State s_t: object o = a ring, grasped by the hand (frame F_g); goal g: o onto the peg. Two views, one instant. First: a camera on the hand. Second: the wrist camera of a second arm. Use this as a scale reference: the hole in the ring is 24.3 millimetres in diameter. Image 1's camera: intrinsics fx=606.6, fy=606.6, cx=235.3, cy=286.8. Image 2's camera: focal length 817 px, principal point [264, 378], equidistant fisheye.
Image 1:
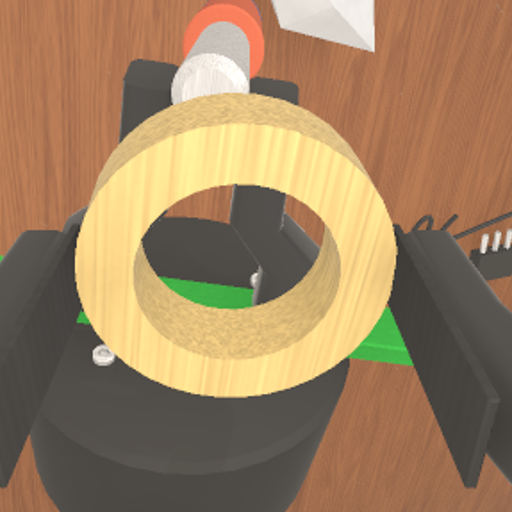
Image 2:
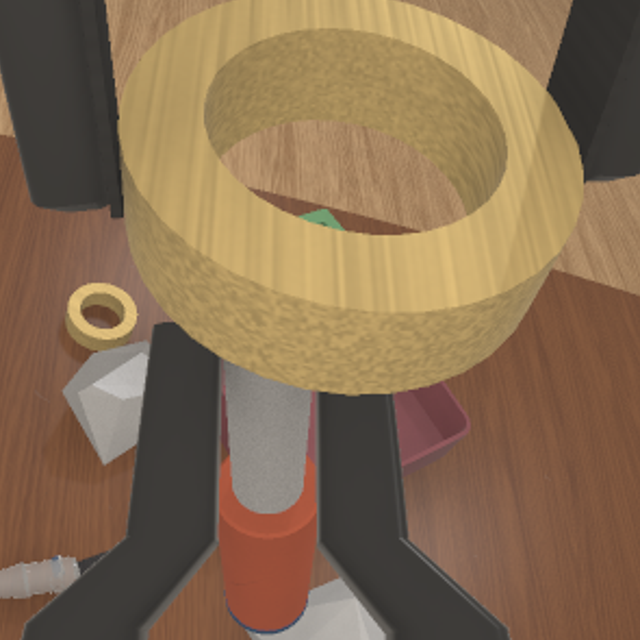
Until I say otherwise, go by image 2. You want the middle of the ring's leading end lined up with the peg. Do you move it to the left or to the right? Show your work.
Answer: Leading end at [338, 211], peg at [269, 279]
Gap along the axis ≈ 23.1 mm
Pushed straight on, it lands at [323, 364]
Its miss has a component of 57.8 px to the right
Scale that way ≈ 8.7 px/mm
Offset = 57.8 / 8.7 = 6.6 mm
Answer: Left
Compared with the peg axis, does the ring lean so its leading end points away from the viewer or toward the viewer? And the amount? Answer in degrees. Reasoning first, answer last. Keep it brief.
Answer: If it were straight, the ring would be seen about 47° from end-on
It's seen about 43° from end-on
Its rear end leans 47 - 43 = 4° toward the viewer, so its leading end points away from the viewer
Answer: Away, 4 deg
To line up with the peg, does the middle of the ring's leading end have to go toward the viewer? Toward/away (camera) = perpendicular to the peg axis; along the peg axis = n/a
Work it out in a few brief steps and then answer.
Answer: Leading end at [338, 211], peg at [269, 279]
Gap along the axis ≈ 23.1 mm
Pushed straight on, it lands at [323, 364]
Its miss has a component of 81.5 px toward the viewer
Scale that way ≈ 6.8 px/mm
Offset = 81.5 / 6.8 = 12.0 mm
Answer: No
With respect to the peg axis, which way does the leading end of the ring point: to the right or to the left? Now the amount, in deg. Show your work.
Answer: Leading end at [338, 211]
10 mm back along its center line: [356, 128]
If it were straight, that would be at [346, 122]
The difference has a component of 10.6 px to the right
At about 12.52 px/mm, that's 10.6 / 12.52 = 0.8 mm
Its rear end leans asin(0.8 / 10) = 5° that way, so its leading end points to the left
Answer: Left, 5 deg
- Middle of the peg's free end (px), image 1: [209, 97]
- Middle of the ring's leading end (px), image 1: [233, 234]
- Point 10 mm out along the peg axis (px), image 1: [205, 111]
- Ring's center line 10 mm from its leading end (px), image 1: [236, 275]
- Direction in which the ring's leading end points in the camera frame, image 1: [-0.05, -0.55, 0.83]
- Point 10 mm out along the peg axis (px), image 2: [270, 219]
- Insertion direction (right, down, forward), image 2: [0.00, 0.57, 0.82]
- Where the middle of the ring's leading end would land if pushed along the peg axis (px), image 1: [236, 177]
